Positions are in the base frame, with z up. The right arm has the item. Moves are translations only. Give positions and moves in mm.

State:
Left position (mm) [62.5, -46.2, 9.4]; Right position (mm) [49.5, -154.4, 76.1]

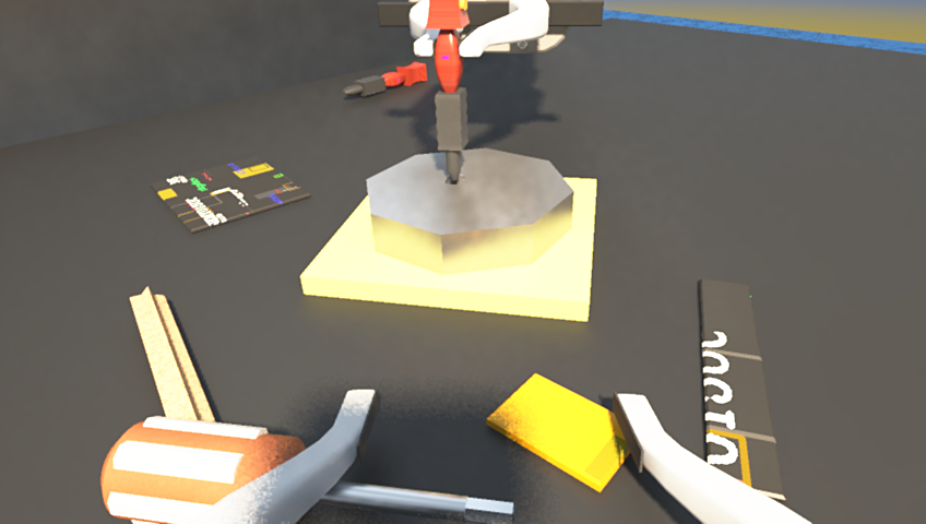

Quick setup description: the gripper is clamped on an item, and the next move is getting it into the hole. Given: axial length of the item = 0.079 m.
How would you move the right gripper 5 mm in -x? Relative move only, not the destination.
[-5.0, 0.0, 0.0]

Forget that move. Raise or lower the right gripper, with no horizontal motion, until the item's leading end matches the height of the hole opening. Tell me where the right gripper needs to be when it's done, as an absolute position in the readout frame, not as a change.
[49.5, -154.4, 75.9]
